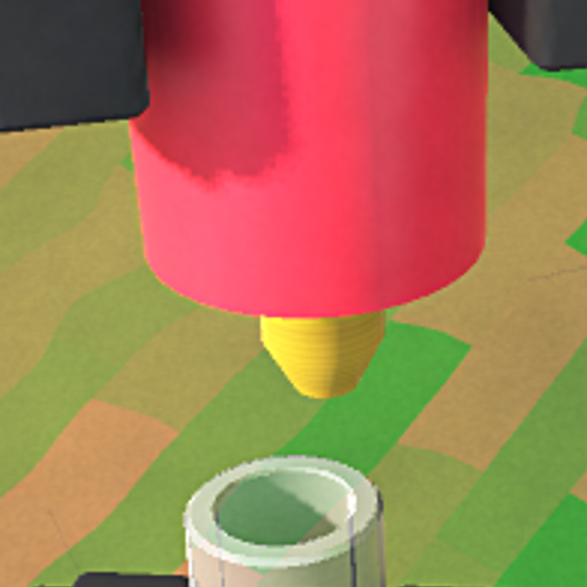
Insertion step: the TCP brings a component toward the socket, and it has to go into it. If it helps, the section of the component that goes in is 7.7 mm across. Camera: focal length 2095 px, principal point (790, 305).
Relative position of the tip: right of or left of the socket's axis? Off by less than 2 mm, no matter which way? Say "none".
right

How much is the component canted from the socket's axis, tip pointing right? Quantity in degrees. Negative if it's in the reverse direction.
0.0

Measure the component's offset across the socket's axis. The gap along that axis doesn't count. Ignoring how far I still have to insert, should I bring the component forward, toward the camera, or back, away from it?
I should bring it forward.

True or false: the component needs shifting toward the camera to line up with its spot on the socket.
True

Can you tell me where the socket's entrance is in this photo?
(284, 505)

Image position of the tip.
(326, 381)

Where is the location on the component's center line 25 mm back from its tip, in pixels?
(305, 16)

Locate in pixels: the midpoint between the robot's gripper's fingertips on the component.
(303, 19)

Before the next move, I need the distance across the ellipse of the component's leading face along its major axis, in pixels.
64 px

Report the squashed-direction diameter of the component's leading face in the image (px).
32 px

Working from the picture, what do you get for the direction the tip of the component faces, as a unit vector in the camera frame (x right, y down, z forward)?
[-0.06, 0.88, 0.48]

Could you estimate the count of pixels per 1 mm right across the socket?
15.8

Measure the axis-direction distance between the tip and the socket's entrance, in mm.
8.1 mm

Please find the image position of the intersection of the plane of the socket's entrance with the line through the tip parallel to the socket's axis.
(332, 487)

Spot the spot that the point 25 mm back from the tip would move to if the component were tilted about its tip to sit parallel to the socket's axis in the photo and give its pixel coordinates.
(305, 16)
